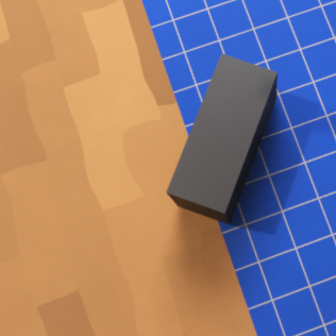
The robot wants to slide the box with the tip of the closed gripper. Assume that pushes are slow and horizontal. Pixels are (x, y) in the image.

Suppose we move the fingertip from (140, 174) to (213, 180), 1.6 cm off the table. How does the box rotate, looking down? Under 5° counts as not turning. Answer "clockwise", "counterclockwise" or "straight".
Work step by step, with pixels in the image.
In the image, it goes mostly right.
The center of mass is at (225, 141). Projected to the push's height, it's at (226, 145).
The push's line passes below the center of mass.
Pushing right, below the center of mass, turns it counterclockwise.
Answer: counterclockwise
